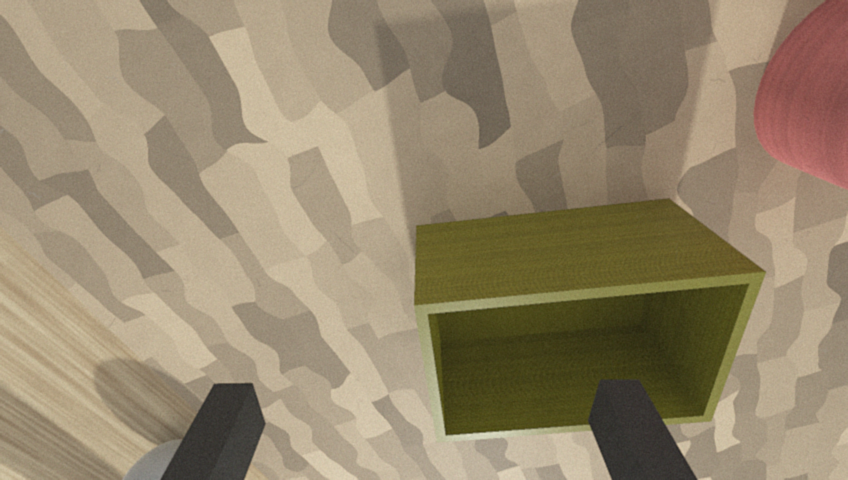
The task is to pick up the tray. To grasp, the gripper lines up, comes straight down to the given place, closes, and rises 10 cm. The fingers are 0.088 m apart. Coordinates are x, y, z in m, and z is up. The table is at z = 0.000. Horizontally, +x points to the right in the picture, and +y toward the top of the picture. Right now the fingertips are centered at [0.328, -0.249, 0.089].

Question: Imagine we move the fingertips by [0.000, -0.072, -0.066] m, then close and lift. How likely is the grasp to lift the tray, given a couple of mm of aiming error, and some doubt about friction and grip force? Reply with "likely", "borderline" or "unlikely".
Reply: unlikely
